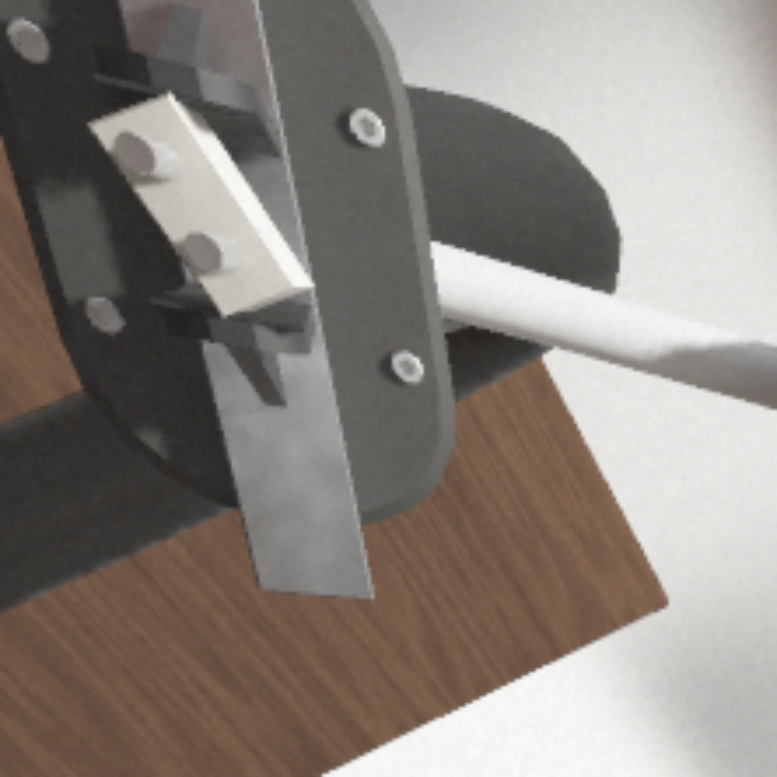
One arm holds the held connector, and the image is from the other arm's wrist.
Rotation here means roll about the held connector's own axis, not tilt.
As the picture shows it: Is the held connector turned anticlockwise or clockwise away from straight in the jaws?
anticlockwise
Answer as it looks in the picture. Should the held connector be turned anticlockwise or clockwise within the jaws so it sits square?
clockwise
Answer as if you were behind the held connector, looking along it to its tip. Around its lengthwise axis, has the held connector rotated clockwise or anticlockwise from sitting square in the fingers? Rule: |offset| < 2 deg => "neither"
clockwise
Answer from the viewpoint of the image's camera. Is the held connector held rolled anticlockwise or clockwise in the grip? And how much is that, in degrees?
28 deg anticlockwise
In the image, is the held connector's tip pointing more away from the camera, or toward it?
toward
